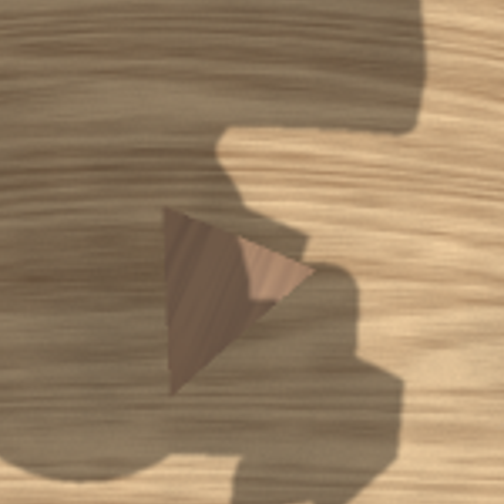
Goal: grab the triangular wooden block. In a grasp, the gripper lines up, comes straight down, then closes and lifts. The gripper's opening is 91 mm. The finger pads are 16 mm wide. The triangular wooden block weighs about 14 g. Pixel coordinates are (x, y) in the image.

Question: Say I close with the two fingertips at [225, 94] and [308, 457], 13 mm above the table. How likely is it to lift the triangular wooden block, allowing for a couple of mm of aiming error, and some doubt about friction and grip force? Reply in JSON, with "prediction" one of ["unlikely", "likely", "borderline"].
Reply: {"prediction": "borderline"}
